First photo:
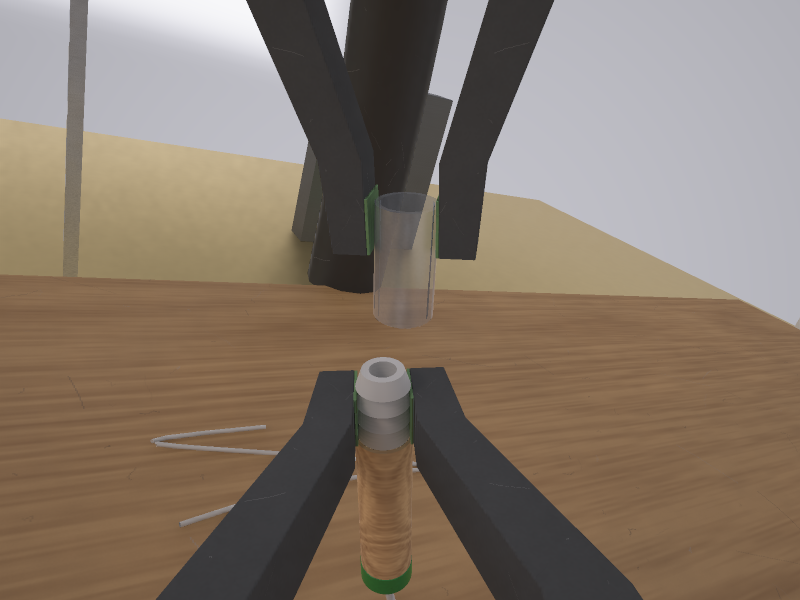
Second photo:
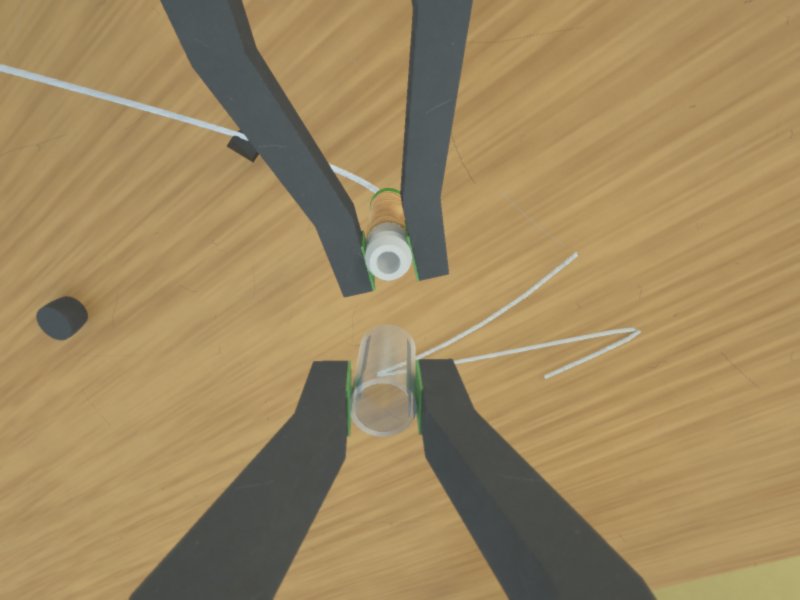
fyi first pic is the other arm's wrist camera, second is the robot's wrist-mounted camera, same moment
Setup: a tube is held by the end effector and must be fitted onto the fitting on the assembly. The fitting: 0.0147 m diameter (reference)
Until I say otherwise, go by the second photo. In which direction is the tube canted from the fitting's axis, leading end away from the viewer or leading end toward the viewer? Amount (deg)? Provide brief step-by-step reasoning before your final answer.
If it were straight, the tube would be seen about 27° from end-on
It's seen about 26° from end-on
Its tail end leans 27 - 26 = 1° toward the viewer, so its leading end points away from the viewer
Final answer: away, 1 degree
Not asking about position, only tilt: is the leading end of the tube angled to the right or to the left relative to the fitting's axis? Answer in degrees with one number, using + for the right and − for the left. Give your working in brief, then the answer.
Leading end at (387, 349)
30 mm back along its center line: (383, 398)
If it were straight, that would be at (387, 398)
The difference has a component of 3.7 px to the left
At about 3.65 px/mm, that's 3.7 / 3.65 = 1.0 mm
Its tail end leans asin(1.0 / 30) = 2° that way, so its leading end points to the right
Final answer: 2
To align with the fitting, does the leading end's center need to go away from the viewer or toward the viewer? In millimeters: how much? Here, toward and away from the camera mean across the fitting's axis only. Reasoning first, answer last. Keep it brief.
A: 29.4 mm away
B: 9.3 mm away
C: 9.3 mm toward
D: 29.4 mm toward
The second photo: leading end at (387, 349), fitting at (388, 262)
The first photo: leading end at (403, 313), fitting at (382, 369)
Let g be the gap along the axis, d the offset away from the second photo's camera, and s the offset to the right in the second photo
s ≈ -0.1 mm
In the second photo it looks 28.0 mm out along the axis: 0.31 g + 0.95 d = 28.0
In the first photo it looks 16.7 mm out along the axis: 0.82 g + 0.56 d + 0.12 s = 16.7
Solving: g = 0.3 mm, d = 29.4 mm
Final answer: D
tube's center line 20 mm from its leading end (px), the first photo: (405, 253)
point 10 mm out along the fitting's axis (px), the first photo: (382, 336)
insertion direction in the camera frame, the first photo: [0.00, 0.88, 0.47]
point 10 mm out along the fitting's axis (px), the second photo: (388, 273)
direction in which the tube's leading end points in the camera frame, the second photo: [0.02, -0.36, 0.93]
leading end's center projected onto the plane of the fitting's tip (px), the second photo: (387, 348)
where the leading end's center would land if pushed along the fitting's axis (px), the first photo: (403, 314)
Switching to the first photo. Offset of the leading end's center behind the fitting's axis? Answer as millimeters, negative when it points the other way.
28.7
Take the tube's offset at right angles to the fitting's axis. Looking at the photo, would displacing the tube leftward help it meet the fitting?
Yes
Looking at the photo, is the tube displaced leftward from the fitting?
No
